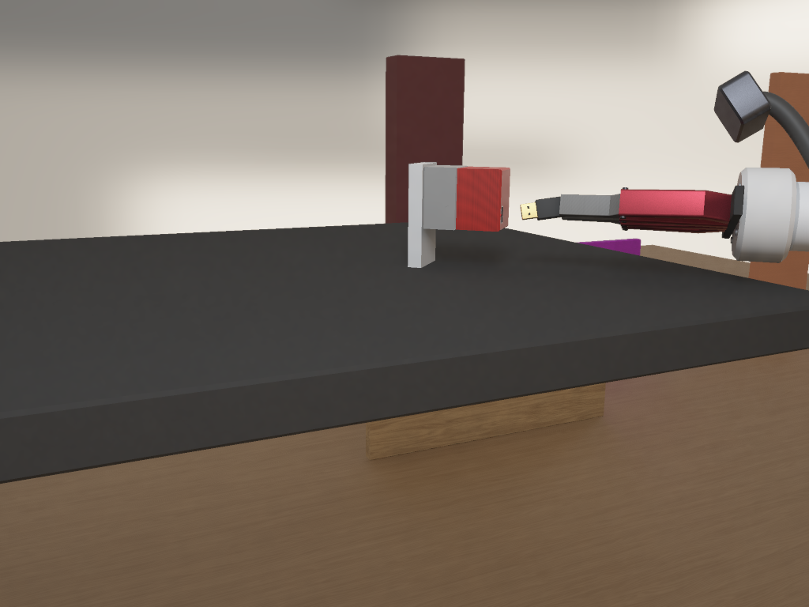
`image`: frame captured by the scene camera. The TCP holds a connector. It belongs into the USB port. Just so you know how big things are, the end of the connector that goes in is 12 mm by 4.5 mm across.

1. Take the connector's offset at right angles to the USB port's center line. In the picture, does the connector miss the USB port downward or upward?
It misses upward in the picture.
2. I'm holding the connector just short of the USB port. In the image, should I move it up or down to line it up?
down
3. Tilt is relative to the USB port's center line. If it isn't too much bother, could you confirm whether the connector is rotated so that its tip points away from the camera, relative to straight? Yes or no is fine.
No
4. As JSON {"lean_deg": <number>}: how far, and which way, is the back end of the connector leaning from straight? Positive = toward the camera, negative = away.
{"lean_deg": -18}
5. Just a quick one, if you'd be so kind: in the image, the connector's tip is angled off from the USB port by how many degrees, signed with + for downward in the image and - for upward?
+10°
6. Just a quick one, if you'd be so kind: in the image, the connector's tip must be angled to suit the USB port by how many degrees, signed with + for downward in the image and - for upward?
-10°
